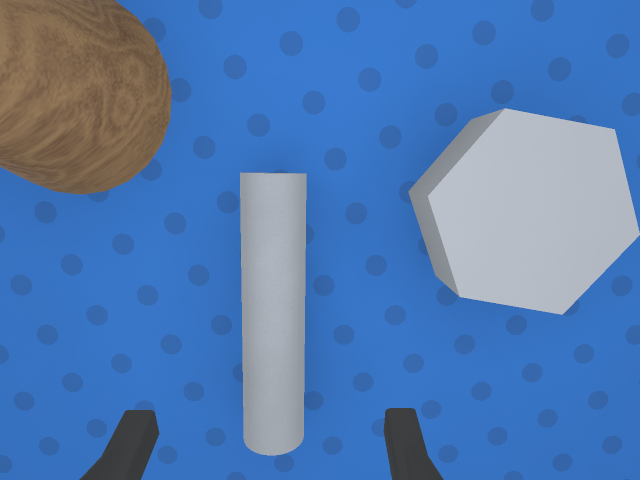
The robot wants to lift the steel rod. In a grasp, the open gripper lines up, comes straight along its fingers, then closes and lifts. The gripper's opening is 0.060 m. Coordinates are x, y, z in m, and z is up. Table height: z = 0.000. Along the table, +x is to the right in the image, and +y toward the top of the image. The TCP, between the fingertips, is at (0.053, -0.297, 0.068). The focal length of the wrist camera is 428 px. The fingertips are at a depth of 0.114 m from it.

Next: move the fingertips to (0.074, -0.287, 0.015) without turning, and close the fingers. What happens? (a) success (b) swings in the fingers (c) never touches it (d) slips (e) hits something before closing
e

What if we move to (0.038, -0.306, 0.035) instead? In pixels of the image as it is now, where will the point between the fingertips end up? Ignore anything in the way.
(240, 391)

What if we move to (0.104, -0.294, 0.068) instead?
(463, 411)

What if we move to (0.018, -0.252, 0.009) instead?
(195, 224)

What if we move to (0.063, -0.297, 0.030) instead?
(312, 358)

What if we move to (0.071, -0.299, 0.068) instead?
(341, 427)

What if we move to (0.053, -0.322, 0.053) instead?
(278, 469)

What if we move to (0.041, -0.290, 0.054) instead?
(235, 372)

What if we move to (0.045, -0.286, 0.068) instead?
(242, 383)
